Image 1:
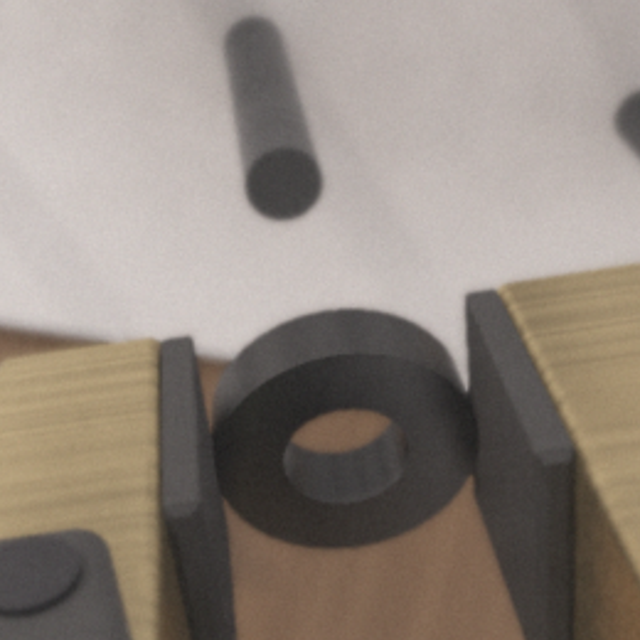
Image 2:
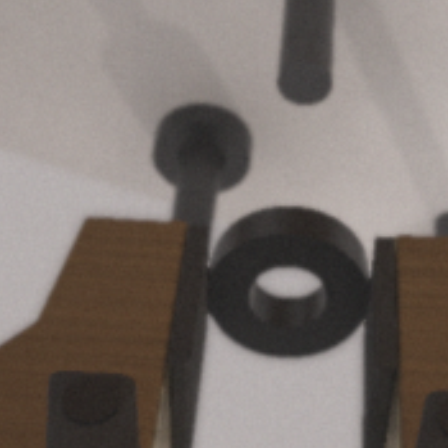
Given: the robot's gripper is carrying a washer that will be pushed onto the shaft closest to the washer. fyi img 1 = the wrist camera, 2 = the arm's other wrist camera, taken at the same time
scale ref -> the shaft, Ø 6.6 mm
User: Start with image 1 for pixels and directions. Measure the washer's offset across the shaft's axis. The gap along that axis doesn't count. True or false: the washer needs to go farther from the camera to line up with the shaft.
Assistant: False

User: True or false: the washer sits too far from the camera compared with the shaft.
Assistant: True

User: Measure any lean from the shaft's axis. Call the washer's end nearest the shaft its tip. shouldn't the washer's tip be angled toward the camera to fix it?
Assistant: no

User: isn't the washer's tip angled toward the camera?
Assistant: yes

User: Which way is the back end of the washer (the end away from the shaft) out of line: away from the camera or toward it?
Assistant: Away from the camera
